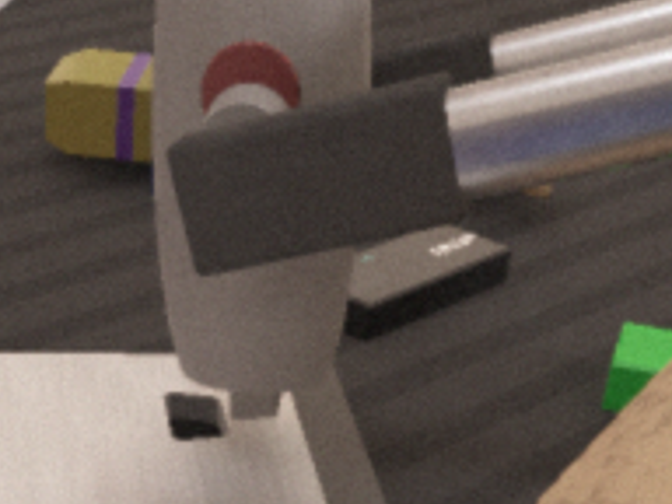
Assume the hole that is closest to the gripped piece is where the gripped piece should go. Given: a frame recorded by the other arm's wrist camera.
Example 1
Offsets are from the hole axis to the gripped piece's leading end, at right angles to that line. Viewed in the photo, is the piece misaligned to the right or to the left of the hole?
Right
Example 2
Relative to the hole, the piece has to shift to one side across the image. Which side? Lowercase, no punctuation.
left
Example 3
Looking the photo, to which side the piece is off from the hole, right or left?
Right
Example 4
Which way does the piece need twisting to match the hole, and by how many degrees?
Counterclockwise, 13°
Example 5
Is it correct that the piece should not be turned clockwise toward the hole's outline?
Yes
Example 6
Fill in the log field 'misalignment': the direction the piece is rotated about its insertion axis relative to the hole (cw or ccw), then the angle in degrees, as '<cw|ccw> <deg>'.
cw 13
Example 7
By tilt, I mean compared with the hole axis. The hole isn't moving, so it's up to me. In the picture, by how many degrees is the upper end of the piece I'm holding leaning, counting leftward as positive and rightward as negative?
4°
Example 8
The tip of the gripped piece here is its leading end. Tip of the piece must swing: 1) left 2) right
1
